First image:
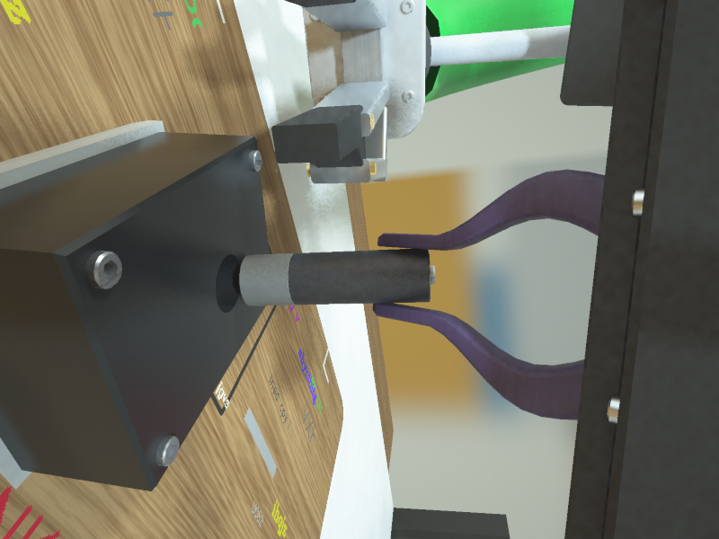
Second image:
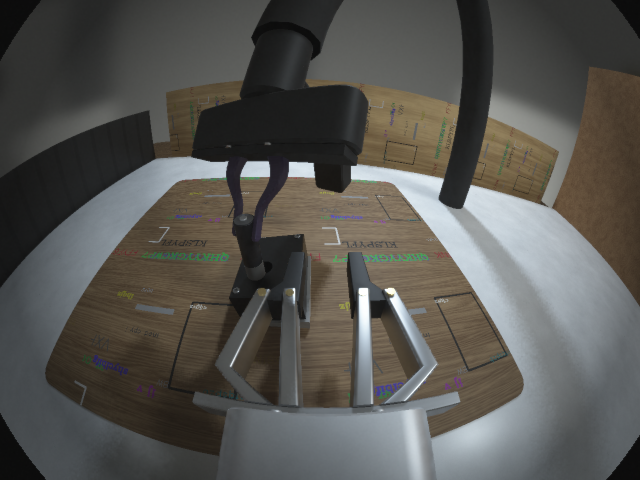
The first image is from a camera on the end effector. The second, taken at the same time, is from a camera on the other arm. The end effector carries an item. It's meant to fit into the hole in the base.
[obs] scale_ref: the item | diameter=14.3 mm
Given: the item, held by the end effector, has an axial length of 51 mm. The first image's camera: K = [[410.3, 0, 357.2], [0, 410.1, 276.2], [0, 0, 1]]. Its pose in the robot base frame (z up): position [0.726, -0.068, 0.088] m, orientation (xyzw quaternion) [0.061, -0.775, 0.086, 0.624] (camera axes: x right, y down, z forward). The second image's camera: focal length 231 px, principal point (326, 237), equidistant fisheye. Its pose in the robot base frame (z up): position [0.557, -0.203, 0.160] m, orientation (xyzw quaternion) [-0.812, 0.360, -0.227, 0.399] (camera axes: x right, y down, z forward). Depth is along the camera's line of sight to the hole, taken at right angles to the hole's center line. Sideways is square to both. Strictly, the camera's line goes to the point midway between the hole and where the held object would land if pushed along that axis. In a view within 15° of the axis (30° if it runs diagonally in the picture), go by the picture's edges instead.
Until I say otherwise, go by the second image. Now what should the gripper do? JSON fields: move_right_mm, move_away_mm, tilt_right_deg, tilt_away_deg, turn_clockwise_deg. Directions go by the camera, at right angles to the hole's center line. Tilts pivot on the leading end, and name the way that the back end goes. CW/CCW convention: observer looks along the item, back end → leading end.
{"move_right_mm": 7.0, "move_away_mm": 6.0, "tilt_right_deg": -5, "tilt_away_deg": 5, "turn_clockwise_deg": 0}
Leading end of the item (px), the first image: (249, 280)
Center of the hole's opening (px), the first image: (229, 283)
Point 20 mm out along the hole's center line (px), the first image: (304, 290)
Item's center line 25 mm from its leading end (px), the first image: (336, 277)
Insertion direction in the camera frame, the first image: [-0.99, -0.09, 0.13]
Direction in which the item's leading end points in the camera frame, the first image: [-0.99, 0.03, 0.15]
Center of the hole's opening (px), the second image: (263, 267)
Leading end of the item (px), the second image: (256, 273)
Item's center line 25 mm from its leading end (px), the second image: (250, 249)
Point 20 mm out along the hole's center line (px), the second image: (256, 247)
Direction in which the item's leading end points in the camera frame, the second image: [-0.03, 0.79, 0.61]
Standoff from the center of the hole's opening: 0.15 cm
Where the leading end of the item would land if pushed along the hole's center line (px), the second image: (256, 275)
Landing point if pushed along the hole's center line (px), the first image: (243, 280)
